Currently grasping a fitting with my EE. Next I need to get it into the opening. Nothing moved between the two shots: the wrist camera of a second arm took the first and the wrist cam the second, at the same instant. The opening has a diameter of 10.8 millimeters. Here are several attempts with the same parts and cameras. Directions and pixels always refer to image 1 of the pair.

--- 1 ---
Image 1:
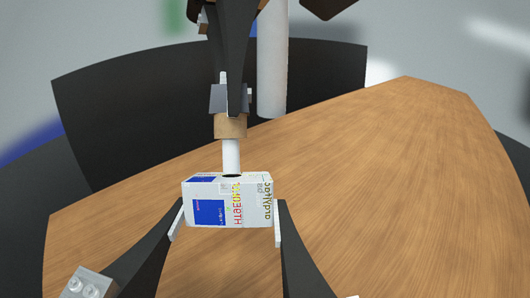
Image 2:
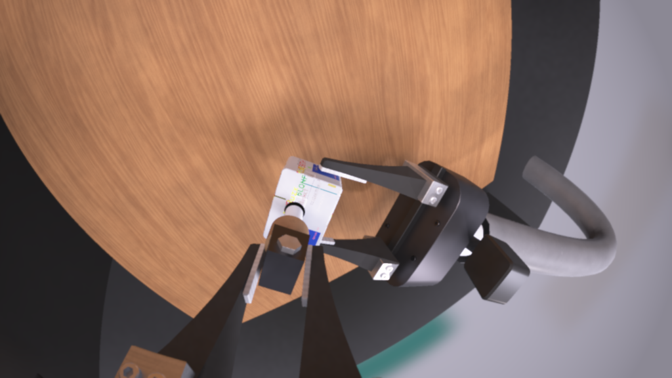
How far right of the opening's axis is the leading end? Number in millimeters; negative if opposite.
0.0
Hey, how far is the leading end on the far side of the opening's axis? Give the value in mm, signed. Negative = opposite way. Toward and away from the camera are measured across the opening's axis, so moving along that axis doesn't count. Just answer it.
0.0
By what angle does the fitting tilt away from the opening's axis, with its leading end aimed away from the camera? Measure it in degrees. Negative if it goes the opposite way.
0
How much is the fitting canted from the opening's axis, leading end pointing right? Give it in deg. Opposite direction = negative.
0
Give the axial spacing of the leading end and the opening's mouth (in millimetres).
2.0

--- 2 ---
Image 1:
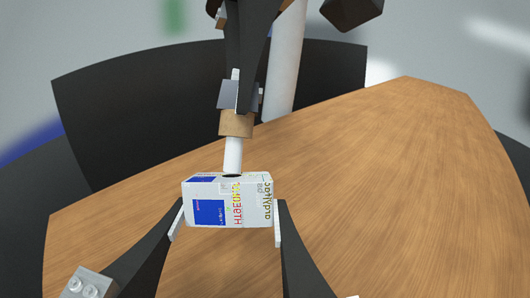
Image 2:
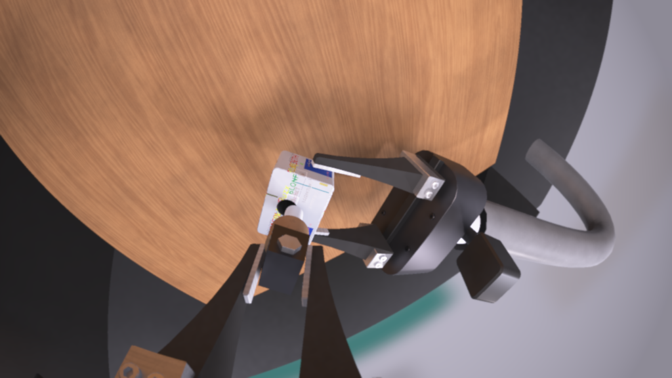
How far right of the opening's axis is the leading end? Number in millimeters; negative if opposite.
0.1
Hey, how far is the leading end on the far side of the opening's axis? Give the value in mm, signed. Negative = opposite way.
-4.6
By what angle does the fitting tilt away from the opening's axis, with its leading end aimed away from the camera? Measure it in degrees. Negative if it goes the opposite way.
-1
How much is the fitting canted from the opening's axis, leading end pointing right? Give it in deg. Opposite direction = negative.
-7
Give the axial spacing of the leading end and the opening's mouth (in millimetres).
2.9

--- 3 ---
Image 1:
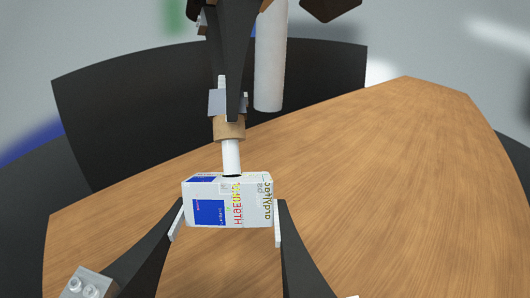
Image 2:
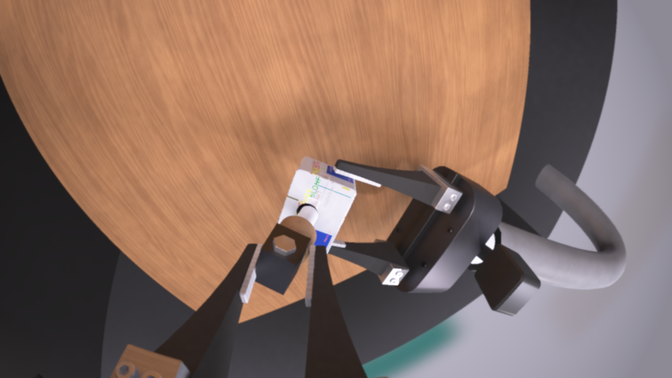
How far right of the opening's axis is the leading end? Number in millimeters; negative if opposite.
0.5
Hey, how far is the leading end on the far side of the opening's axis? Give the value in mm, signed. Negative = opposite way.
-1.4
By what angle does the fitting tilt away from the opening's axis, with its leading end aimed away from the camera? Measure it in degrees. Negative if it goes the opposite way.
-10
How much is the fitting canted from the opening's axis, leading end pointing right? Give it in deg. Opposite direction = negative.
3
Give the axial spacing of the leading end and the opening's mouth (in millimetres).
1.0

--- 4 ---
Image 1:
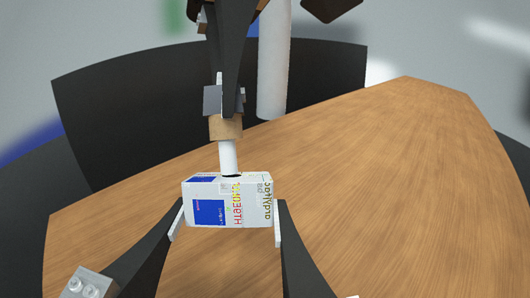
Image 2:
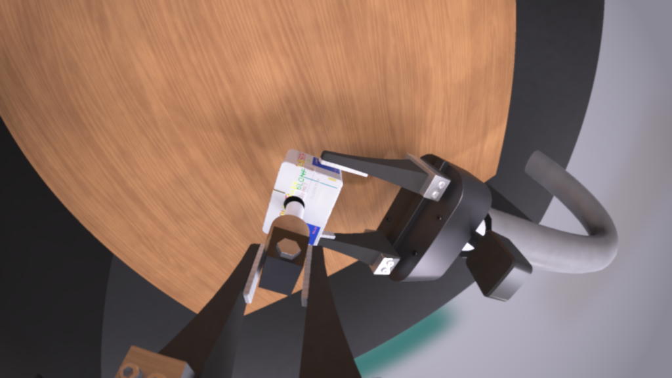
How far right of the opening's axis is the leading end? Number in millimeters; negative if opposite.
-1.2
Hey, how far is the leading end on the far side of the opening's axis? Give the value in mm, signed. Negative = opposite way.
-0.9
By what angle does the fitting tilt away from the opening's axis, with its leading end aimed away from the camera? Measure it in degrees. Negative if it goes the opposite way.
0
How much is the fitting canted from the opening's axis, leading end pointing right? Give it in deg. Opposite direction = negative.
3
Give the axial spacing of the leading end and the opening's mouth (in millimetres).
1.5

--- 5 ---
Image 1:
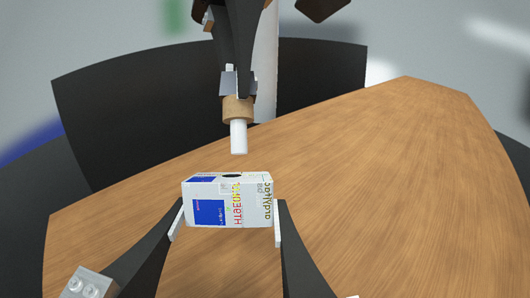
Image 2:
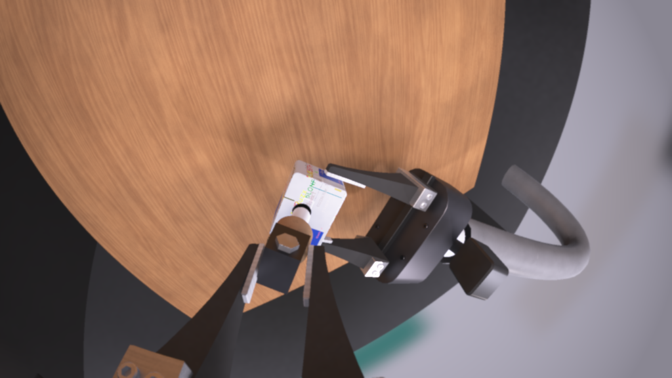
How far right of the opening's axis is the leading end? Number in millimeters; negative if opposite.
5.0
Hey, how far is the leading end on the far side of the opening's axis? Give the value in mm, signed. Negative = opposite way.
1.2
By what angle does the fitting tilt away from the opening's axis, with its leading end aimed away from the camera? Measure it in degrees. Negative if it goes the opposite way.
-10
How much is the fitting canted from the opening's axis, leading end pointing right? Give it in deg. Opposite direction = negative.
1
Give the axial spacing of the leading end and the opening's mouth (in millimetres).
12.7

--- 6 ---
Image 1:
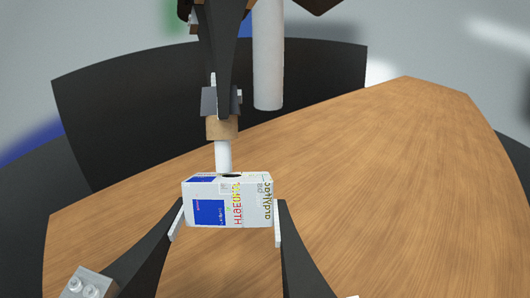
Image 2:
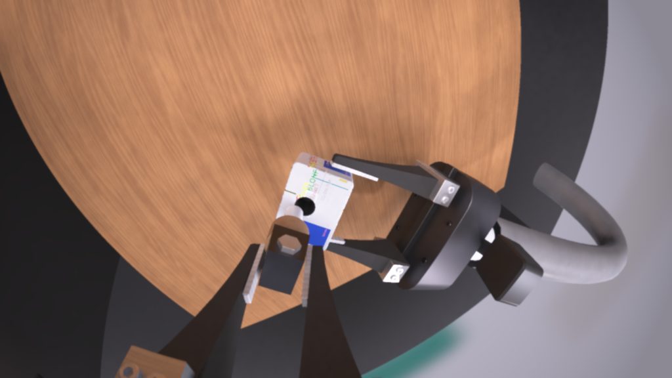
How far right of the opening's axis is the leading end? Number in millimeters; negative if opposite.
-4.4
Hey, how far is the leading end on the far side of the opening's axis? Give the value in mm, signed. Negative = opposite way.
5.0
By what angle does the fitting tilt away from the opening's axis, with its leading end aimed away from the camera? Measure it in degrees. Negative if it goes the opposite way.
3
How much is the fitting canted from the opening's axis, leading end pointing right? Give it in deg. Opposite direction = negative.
1
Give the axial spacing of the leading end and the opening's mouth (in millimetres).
1.8
